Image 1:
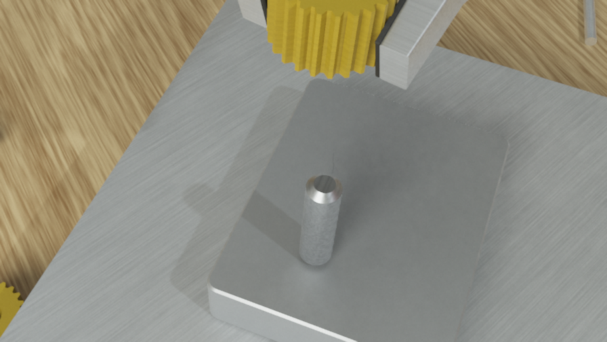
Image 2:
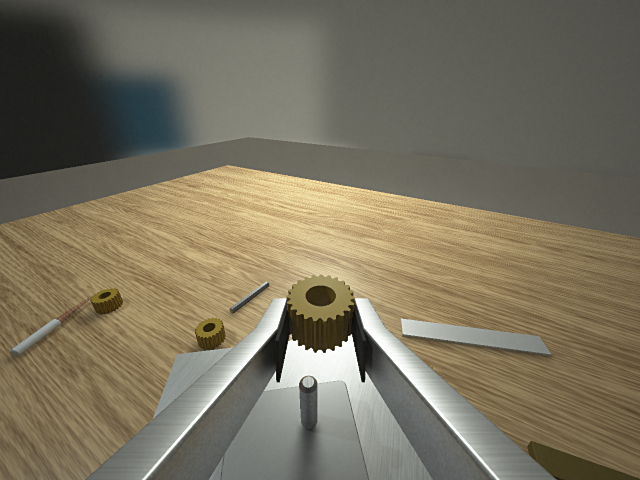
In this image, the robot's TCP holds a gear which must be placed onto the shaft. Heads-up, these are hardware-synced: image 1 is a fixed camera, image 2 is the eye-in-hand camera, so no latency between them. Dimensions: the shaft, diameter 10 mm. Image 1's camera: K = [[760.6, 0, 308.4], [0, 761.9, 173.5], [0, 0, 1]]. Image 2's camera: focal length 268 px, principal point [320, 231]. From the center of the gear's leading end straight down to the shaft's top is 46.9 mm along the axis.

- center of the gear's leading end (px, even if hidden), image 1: [327, 34]
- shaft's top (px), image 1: [324, 184]
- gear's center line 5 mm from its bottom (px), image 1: [329, 17]
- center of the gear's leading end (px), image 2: [320, 325]
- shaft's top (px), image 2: [308, 381]
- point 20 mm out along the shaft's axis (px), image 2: [307, 356]
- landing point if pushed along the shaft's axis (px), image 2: [320, 391]
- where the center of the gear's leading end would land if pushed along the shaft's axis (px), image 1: [313, 160]

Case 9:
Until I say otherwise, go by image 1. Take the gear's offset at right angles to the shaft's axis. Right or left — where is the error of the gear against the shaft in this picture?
Left

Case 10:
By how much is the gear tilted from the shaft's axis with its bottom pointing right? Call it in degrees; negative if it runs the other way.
-0.5

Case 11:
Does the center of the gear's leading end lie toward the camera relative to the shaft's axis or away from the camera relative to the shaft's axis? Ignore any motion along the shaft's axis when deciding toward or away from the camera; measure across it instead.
away

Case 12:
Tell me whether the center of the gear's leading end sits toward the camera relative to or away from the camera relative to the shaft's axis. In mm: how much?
7.4 mm away

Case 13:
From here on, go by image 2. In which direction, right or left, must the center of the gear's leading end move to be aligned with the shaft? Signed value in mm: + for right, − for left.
-6.2

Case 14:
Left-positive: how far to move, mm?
6.2 mm
